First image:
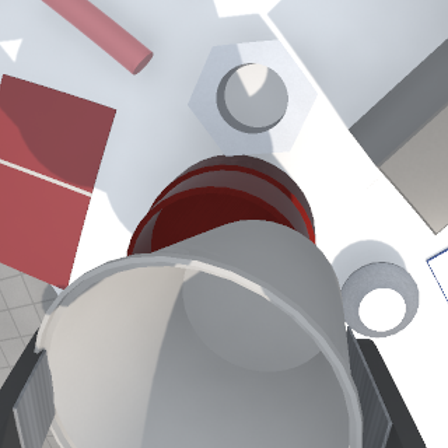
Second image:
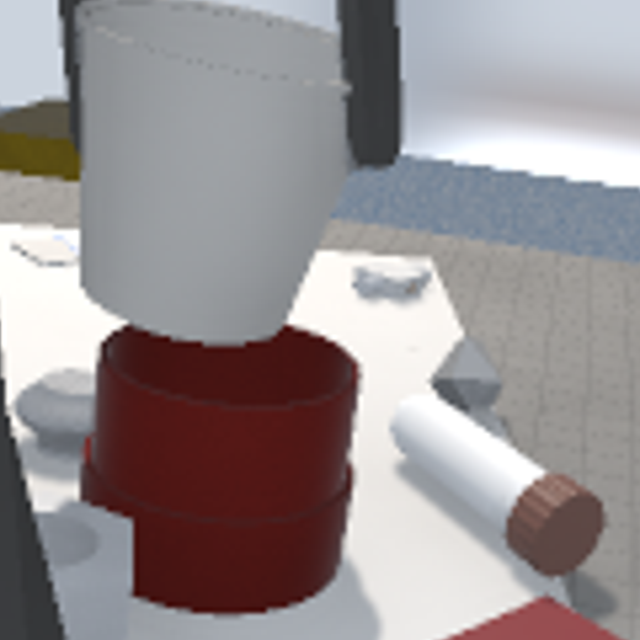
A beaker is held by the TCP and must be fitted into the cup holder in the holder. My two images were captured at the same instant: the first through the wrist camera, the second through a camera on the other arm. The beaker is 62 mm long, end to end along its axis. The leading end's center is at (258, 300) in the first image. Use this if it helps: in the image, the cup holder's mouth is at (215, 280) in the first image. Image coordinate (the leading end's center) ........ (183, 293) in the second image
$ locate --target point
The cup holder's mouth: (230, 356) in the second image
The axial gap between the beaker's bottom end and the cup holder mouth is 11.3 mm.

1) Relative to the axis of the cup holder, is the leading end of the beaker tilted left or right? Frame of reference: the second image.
Left
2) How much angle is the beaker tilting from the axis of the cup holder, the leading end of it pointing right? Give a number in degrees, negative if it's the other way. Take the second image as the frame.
-7
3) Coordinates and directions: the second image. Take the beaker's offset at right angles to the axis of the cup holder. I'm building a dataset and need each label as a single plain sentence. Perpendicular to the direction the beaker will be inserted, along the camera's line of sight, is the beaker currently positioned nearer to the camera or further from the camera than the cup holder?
It is positioned further from the camera.
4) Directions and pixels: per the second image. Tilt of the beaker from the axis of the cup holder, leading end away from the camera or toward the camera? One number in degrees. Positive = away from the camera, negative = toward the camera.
5
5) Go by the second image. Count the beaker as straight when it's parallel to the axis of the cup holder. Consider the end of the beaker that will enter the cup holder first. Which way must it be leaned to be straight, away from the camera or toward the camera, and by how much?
Toward the camera, 5°
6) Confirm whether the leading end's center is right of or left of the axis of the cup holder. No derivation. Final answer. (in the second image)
Left
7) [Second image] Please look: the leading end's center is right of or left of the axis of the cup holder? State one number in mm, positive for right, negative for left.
-12.0
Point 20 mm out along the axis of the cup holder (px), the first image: (204, 307)
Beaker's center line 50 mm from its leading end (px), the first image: (201, 394)
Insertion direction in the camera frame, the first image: [0.19, -0.43, 0.88]
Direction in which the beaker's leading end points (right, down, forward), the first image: [0.34, -0.40, 0.85]
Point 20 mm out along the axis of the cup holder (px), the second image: (238, 272)
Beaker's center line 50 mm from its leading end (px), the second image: (227, 85)
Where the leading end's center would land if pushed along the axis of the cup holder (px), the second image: (179, 339)
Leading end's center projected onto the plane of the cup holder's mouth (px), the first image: (261, 285)
